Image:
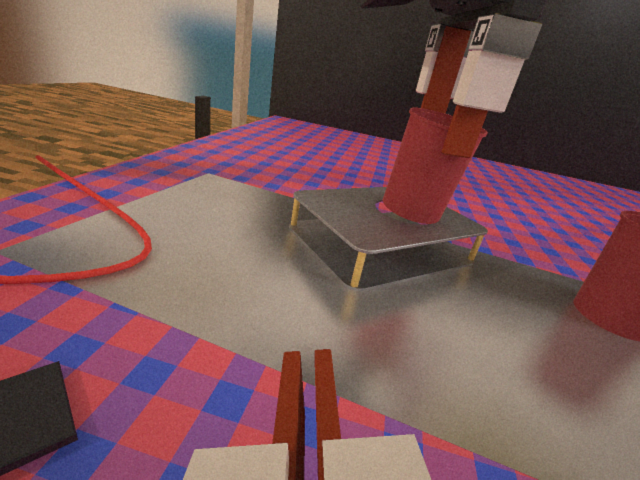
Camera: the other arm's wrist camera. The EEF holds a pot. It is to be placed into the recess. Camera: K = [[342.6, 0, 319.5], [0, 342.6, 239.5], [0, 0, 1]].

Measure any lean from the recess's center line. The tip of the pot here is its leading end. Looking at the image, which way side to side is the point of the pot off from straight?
Left

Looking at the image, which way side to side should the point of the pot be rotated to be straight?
Right

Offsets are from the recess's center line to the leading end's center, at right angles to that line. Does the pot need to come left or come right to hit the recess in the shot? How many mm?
Left, 3.8 mm

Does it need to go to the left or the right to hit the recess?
left

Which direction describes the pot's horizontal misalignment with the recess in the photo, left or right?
Right

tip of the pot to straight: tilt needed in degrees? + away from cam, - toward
-3°

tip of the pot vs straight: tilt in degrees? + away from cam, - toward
+3°

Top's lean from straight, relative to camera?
3° toward the camera.
